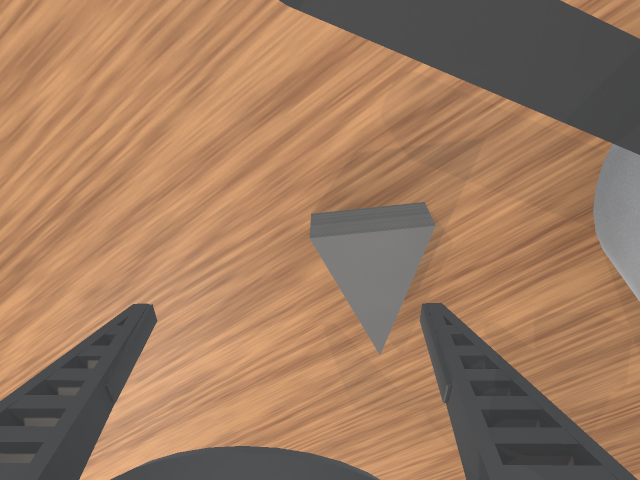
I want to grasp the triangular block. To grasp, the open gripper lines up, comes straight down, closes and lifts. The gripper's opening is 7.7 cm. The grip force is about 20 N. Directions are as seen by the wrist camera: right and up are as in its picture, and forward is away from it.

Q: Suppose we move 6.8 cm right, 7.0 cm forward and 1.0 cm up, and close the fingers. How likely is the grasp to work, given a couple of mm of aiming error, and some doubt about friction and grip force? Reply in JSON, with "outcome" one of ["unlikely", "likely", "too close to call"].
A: {"outcome": "unlikely"}

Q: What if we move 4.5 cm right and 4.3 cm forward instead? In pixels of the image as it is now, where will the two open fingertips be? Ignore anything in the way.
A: [313, 293] and [508, 292]

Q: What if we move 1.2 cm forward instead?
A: [170, 305] and [411, 305]

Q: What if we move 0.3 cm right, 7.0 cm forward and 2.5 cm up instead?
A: [222, 231] and [388, 230]

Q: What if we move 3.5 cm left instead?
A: [33, 312] and [297, 311]
